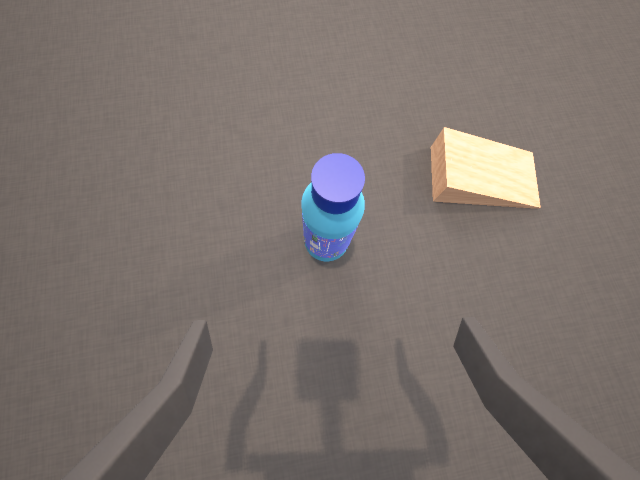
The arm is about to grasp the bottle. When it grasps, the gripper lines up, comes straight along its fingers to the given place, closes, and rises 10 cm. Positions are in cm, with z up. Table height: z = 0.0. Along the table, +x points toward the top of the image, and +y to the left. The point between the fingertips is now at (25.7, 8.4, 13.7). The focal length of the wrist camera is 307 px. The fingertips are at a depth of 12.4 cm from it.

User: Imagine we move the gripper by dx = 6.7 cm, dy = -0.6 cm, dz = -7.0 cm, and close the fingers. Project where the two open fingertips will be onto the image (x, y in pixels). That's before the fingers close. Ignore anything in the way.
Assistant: (260, 228) and (406, 228)

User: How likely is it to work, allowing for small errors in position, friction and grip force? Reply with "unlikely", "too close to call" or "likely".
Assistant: likely

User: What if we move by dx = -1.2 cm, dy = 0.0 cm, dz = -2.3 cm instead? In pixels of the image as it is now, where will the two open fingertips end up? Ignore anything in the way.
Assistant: (223, 361) and (438, 358)

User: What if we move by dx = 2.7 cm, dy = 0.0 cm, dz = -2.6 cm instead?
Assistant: (231, 278) and (427, 277)

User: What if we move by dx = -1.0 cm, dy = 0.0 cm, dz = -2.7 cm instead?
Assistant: (225, 356) and (434, 353)
